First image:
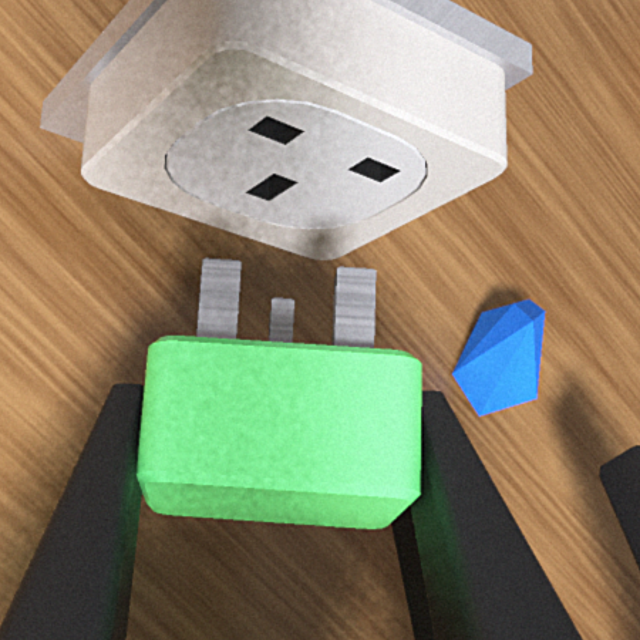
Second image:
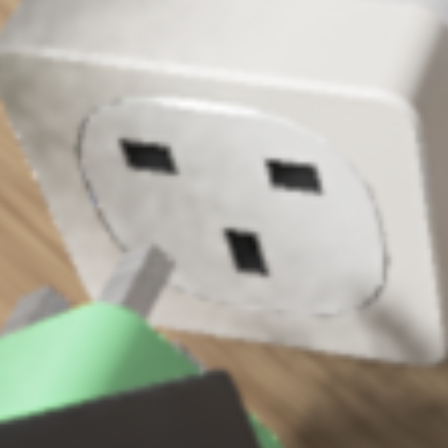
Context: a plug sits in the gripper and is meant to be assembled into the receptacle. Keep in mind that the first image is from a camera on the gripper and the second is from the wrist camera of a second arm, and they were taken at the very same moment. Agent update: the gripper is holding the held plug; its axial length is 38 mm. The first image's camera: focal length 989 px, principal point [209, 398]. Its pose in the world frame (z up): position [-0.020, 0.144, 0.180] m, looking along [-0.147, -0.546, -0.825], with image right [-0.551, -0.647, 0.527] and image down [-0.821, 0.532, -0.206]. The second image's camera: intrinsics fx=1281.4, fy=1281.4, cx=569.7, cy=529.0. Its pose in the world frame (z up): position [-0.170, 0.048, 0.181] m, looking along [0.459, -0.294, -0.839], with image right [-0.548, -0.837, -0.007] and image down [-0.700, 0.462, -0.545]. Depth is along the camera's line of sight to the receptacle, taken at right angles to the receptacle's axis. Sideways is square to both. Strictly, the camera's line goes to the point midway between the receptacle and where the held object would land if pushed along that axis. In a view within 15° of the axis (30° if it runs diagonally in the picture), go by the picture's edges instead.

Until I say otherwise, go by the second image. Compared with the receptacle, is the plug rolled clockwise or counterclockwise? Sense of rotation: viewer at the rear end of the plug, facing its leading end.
Counterclockwise

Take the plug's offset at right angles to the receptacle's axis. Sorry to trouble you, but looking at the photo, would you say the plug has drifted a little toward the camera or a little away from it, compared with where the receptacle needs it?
toward

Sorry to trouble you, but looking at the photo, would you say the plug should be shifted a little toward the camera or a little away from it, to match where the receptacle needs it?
away
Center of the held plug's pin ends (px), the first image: [284, 289]
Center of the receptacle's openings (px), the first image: [294, 172]
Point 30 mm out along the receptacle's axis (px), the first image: [288, 324]
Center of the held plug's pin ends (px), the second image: [149, 325]
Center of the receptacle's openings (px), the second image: [235, 216]
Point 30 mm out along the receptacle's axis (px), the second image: [163, 367]
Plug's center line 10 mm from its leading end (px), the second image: [121, 380]
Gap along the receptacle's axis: 25.1 mm
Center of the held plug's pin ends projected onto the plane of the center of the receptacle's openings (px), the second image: [212, 200]
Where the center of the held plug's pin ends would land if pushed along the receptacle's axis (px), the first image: [289, 161]
